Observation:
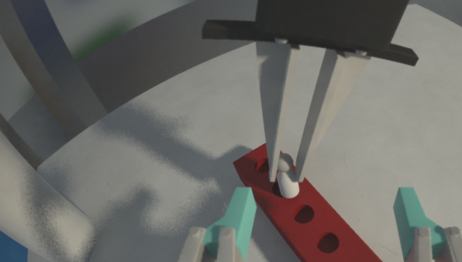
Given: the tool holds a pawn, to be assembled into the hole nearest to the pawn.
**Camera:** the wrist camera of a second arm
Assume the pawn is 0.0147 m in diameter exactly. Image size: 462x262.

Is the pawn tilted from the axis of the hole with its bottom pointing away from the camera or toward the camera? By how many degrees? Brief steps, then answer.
If it were straight, the pawn would be seen about 32° from end-on
It's seen about 39° from end-on
Its back end leans 39 - 32 = 7° away from the camera, so its bottom points toward the camera
=> toward, 7°
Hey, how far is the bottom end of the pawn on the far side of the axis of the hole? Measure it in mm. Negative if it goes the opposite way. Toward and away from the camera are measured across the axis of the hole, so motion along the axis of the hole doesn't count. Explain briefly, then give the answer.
Bottom at [289, 190], hole at [282, 188]
Gap along the axis ≈ 2.4 mm
Pushed straight in, it lands at [290, 192]
Its miss has a component of 6.4 px toward the camera
Scale that way ≈ 1.07 px/mm
Offset = 6.4 / 1.07 = 6.0 mm
=> -6.0
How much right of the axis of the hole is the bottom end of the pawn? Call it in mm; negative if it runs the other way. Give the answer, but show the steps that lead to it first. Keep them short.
Bottom at [289, 190], hole at [282, 188]
Gap along the axis ≈ 2.4 mm
Pushed straight in, it lands at [290, 192]
Its miss has a component of 6.8 px right
Scale that way ≈ 1.26 px/mm
Offset = 6.8 / 1.26 = 5.4 mm
=> +5.4
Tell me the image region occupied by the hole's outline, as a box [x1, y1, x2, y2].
[272, 179, 292, 196]
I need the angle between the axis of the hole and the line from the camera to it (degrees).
33°
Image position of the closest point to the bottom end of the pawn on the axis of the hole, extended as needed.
[281, 186]
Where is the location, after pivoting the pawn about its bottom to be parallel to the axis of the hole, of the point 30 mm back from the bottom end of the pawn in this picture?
[284, 168]
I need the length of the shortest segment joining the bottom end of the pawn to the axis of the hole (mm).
8.1 mm
